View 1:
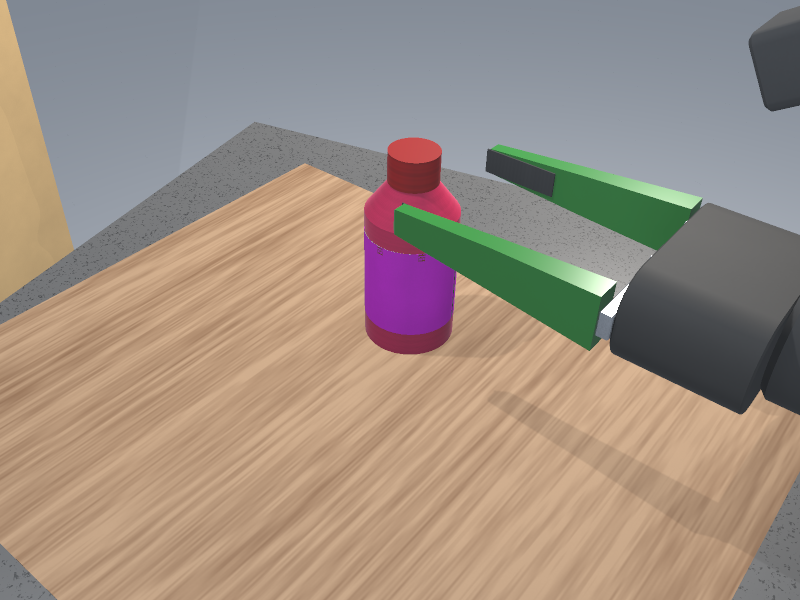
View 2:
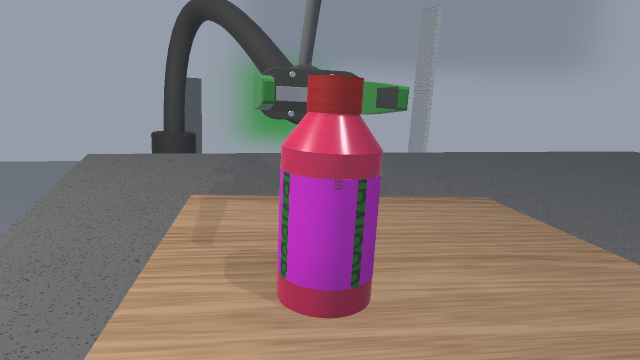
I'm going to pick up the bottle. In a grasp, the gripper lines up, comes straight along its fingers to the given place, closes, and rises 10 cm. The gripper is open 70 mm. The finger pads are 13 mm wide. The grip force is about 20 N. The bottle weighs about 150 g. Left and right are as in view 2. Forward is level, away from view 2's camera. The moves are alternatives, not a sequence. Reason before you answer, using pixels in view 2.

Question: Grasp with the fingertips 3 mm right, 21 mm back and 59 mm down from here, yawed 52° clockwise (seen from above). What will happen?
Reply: Open fingertips: (294, 192) and (392, 220)
Their height above the table: 50 mm
Way in: clear.
The fingers overlap it by 18 mm from their tips.
Width at the pads: 49 mm
Once gripped, the pads press on it about 15° from head-on.
Weight: about 150 g
Center of mass: (328, 207)
The pads can hold that.
Answer: It's held firmly, and lifts cleanly.

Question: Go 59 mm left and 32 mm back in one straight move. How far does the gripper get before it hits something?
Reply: Path of the gripper's tip: (337, 95) to (220, 88)
Height above the table: 109 mm to 109 mm
After 39 mm, a finger hits the bottle at (339, 106).
Answer: About 39 mm

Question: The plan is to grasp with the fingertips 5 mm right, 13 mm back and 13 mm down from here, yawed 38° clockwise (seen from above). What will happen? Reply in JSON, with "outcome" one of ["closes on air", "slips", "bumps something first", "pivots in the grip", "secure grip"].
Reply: Open fingertips: (293, 114) and (410, 123)
Their height above the table: 96 mm
Way in: clear.
The fingers overlap it by 5 mm from their tips.
They meet a corner or a slope.
That's too steep for friction to hold.
Answer: {"outcome": "slips"}

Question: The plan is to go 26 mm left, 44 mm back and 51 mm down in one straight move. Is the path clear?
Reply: Path of the gripper's tip: (337, 95) to (281, 198)
Height above the table: 109 mm to 58 mm
After 37 mm, a finger hits the bottle at (375, 147).
Answer: No

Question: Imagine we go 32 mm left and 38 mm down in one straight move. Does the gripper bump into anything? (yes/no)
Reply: Path of the gripper's tip: (337, 95) to (278, 158)
Height above the table: 109 mm to 70 mm
Nothing is in the way.
Answer: no
